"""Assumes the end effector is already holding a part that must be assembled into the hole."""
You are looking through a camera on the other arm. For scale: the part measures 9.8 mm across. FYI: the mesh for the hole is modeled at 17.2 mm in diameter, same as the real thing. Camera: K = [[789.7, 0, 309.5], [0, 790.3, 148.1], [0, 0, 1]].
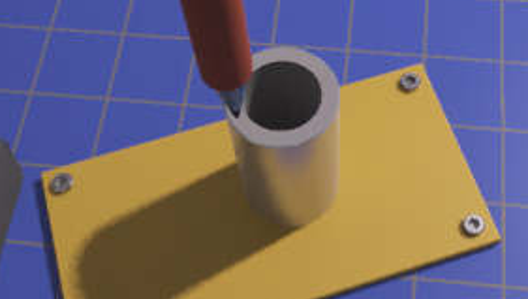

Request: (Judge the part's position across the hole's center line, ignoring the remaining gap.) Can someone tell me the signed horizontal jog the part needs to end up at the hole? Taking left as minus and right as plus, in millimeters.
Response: +9.8 mm
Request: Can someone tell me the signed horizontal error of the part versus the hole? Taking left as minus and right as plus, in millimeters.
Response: -9.8 mm
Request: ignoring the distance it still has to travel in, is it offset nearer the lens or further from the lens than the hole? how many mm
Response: nearer the lens, 6.1 mm
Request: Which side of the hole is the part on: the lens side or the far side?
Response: the lens side
